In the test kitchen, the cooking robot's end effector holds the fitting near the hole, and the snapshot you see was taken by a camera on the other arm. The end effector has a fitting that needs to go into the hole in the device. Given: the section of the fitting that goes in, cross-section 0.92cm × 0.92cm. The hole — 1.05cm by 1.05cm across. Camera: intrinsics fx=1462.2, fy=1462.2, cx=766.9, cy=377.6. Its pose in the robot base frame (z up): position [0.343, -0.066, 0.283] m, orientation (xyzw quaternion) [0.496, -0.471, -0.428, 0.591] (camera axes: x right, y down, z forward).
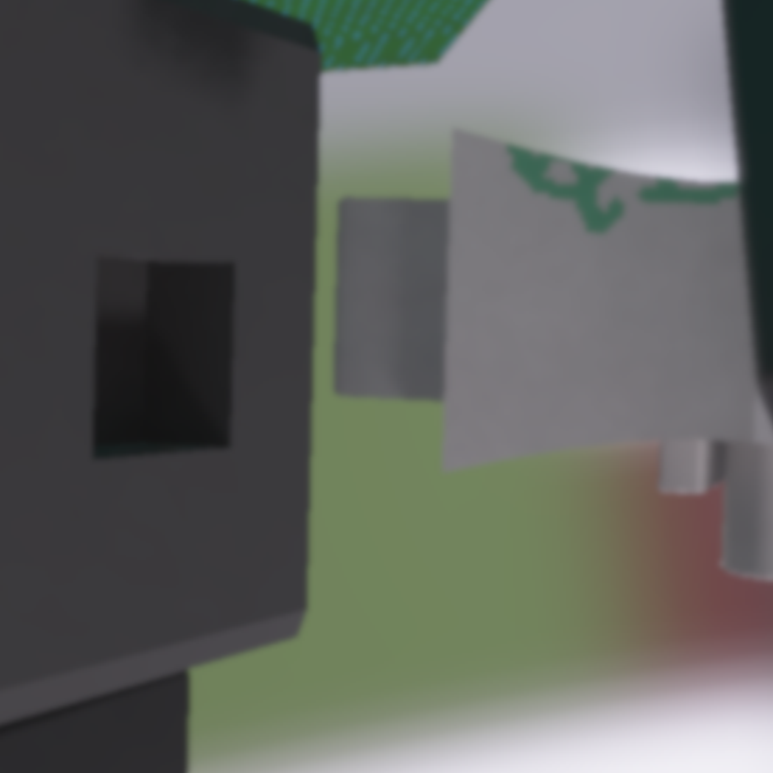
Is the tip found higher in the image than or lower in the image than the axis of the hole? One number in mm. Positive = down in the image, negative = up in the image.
-3.2
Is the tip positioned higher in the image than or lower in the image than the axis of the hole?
Higher
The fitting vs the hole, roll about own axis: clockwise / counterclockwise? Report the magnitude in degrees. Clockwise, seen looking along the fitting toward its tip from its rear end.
1.1° counterclockwise
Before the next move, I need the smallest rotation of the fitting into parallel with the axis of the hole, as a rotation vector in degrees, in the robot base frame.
[1, 2, 7]
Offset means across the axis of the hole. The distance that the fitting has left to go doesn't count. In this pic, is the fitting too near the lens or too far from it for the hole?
Too near
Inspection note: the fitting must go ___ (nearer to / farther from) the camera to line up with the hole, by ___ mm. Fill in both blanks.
Farther from, 1.3 mm
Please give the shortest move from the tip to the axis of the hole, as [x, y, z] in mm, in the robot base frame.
[-1.1, -0.1, 3.3]
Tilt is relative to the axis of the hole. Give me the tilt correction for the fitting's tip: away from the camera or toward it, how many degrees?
Away from the camera, 7.3°
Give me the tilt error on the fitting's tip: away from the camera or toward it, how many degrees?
Toward the camera, 7.3°
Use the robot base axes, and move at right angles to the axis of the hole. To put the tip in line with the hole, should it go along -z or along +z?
+z
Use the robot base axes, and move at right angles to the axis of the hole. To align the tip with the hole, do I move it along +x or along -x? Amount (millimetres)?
1.1 mm -x
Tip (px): (377, 298)
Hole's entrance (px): (168, 355)
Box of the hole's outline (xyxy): [91, 248, 235, 460]
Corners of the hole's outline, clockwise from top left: (96, 248), (235, 262), (230, 448), (91, 460)
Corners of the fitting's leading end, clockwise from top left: (337, 201), (417, 215), (412, 383), (332, 390)
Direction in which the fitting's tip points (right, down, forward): [-0.98, -0.05, 0.18]
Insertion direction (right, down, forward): [-0.95, -0.04, 0.31]
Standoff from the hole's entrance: 13.5 mm
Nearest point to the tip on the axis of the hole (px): (390, 363)
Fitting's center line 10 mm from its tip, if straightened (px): (562, 302)
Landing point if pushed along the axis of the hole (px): (152, 293)
